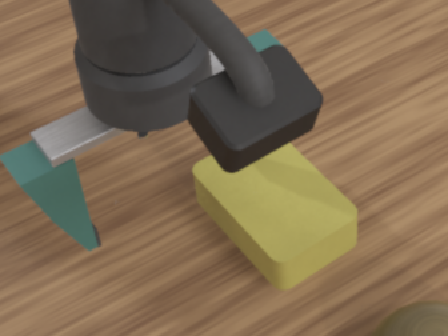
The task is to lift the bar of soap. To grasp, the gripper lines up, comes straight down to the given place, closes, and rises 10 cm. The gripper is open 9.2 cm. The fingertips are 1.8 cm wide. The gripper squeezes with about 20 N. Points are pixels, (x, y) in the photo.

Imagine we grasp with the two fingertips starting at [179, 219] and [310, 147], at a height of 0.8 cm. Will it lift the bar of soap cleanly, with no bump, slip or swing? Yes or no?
Yes
